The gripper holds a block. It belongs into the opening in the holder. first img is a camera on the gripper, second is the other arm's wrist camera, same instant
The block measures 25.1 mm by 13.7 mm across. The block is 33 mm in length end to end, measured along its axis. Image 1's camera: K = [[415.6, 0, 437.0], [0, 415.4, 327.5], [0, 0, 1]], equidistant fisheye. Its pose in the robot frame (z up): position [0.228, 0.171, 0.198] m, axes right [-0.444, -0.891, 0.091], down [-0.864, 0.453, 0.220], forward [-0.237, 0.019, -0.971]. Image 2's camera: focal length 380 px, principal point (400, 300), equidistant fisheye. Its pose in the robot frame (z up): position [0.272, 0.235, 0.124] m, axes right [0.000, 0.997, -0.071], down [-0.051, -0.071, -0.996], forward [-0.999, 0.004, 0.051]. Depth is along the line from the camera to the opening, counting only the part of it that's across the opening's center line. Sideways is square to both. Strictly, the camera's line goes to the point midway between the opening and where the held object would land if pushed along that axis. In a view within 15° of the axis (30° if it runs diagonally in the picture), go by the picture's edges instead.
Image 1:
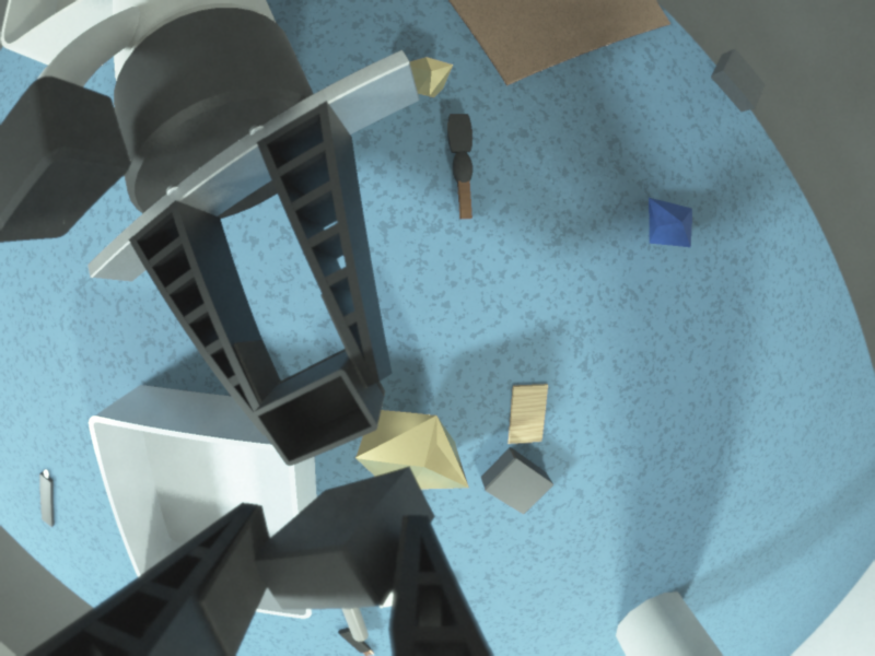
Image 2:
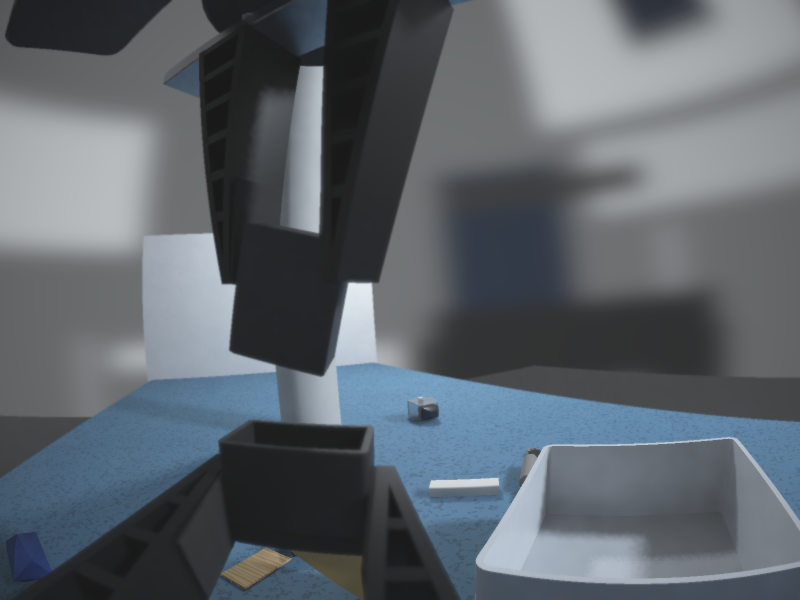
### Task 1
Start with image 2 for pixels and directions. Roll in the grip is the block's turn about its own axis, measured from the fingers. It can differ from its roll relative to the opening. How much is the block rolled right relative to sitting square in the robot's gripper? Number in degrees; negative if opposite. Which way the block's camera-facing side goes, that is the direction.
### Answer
25
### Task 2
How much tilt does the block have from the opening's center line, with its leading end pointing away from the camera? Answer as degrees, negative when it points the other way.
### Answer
17
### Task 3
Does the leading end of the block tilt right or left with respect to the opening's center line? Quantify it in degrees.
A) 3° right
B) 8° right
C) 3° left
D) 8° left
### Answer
D
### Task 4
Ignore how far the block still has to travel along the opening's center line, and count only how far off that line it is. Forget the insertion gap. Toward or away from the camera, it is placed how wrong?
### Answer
Too far away from the camera
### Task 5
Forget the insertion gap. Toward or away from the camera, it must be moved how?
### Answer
Toward the camera
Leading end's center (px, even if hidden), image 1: (378, 501)
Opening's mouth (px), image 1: (312, 421)
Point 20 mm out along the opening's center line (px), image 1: (291, 463)
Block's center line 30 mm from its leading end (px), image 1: (314, 576)
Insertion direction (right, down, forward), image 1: [-0.03, -0.25, 0.97]
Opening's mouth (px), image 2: (299, 435)
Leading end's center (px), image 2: (282, 357)
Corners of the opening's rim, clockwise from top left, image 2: (225, 440), (253, 421), (367, 427), (360, 450)
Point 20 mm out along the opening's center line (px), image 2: (297, 339)
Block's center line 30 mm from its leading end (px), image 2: (301, 242)
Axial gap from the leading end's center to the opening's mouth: 1.4 cm
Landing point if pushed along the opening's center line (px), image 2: (284, 410)
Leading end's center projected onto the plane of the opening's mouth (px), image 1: (383, 469)
